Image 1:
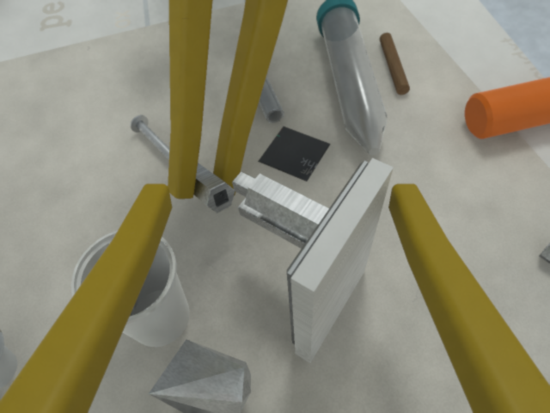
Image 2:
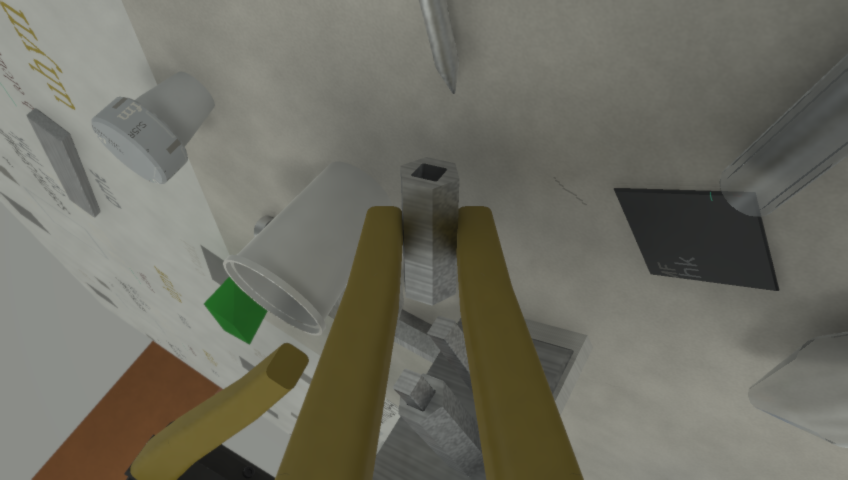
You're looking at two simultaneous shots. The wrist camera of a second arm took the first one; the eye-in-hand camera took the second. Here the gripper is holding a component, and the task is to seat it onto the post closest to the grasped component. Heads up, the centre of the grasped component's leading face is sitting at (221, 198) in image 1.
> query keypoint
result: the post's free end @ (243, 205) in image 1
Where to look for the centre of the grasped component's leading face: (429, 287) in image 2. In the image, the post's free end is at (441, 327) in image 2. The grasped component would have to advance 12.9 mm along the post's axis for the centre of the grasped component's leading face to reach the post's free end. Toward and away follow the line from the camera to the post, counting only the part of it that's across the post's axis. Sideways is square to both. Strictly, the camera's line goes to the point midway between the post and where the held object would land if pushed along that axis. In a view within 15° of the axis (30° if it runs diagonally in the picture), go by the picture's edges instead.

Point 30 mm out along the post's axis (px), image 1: (189, 176)
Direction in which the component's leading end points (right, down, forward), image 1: [0.59, 0.39, -0.71]
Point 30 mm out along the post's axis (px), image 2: (391, 258)
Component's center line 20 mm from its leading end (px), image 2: (429, 225)
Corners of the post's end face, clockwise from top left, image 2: (438, 315), (455, 320), (444, 339), (426, 333)
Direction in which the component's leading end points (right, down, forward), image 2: [0.00, 0.82, 0.58]
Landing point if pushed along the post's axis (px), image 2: (448, 315)
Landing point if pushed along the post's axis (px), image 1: (244, 210)

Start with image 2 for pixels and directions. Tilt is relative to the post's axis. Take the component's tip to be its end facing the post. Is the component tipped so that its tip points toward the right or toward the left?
Its tip points toward the left.

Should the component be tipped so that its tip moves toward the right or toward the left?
Its tip should move toward the right.

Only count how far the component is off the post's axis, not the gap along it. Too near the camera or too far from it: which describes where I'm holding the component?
Too far from it.

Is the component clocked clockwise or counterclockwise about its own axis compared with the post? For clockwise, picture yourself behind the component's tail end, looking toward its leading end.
Counterclockwise
